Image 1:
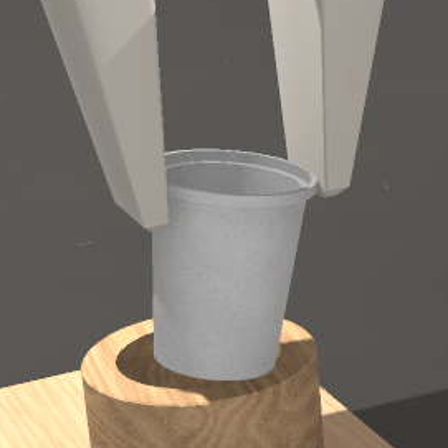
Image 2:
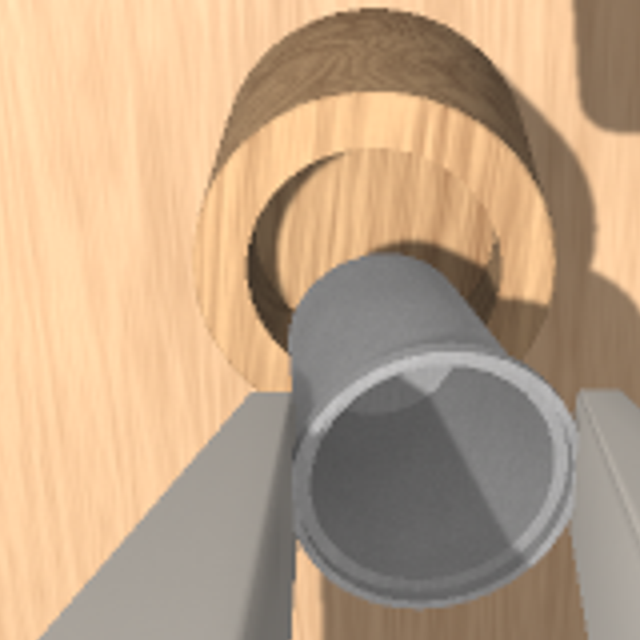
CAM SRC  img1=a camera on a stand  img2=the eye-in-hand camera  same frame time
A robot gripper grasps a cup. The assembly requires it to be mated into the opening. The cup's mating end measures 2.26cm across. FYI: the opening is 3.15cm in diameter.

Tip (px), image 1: (214, 357)
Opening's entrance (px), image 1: (198, 354)
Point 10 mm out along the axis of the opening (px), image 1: (193, 305)
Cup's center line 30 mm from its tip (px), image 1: (227, 203)
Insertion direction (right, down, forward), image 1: [0.10, 0.95, 0.30]
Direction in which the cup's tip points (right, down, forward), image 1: [-0.07, 0.96, 0.27]
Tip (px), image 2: (378, 337)
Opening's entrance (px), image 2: (374, 271)
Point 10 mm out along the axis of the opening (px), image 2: (373, 303)
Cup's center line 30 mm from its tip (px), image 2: (426, 457)
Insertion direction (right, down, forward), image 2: [0.00, -0.47, 0.88]
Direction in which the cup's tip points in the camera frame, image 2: [-0.17, -0.48, 0.86]
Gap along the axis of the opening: 2.1 mm
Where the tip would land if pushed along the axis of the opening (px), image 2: (378, 330)
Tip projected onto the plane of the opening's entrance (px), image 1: (215, 368)

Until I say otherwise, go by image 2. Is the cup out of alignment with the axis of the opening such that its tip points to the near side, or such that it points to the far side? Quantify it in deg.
Near side, 1.3°

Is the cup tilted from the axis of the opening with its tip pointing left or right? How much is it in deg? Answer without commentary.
Left, 9.9°

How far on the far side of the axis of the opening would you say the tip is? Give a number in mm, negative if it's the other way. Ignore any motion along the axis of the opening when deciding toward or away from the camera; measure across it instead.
8.0

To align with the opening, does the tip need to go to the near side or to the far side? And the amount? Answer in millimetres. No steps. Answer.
Near side, 8.0 mm

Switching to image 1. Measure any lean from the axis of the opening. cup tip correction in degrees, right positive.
9.9

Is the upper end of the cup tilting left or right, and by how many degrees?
Right, 9.9 degrees

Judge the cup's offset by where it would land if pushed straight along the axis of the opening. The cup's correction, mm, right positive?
-2.9 mm

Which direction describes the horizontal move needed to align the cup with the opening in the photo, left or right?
Left
